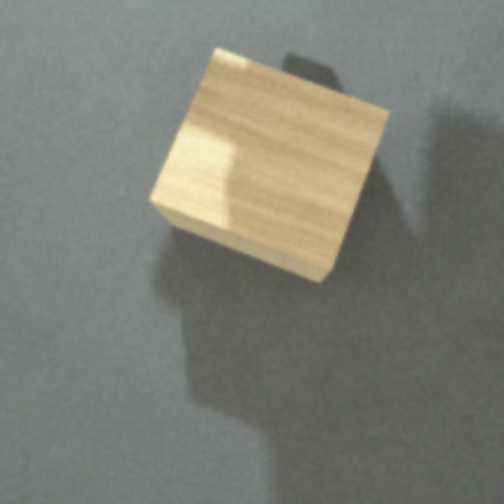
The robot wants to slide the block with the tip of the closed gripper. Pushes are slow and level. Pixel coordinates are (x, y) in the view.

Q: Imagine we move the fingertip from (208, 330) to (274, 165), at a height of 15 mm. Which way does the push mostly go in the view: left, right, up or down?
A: up

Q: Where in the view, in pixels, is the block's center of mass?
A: (271, 172)

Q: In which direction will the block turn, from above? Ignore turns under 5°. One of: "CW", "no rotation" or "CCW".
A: no rotation
